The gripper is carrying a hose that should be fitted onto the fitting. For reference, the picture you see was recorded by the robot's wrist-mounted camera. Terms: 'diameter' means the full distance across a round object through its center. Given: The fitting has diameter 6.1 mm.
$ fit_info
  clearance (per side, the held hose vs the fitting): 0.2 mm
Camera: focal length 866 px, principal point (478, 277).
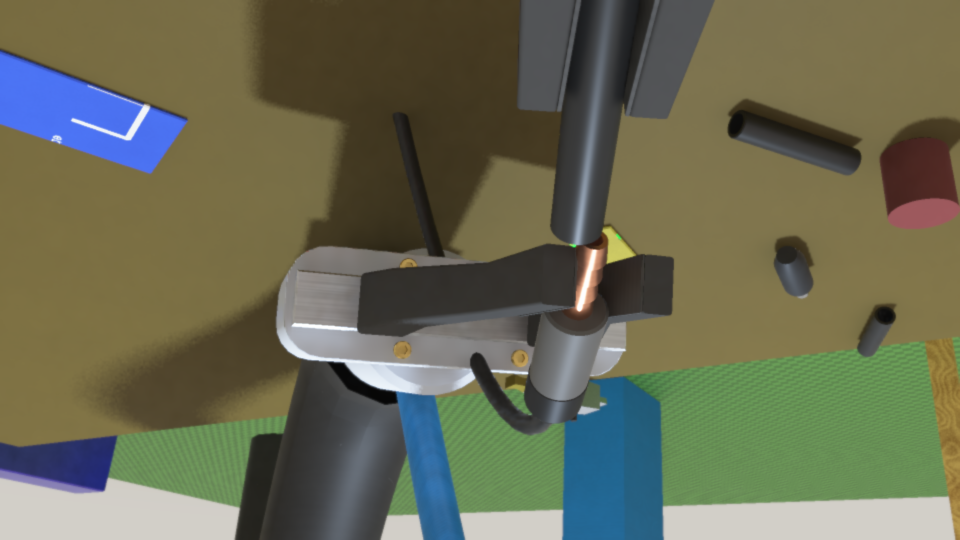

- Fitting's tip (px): (594, 239)
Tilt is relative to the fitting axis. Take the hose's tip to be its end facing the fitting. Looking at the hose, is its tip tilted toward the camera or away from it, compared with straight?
toward
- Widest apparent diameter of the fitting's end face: 28 px
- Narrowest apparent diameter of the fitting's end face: 21 px
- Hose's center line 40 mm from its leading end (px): (604, 10)
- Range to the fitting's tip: 14.8 cm
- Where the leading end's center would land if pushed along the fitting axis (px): (574, 235)
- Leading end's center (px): (576, 227)
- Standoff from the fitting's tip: 2 mm
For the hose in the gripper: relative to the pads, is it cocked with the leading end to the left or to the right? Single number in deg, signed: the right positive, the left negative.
3
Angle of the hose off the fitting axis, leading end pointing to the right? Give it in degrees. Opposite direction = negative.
4
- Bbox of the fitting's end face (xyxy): [580, 228, 608, 250]
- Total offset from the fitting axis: 3 mm
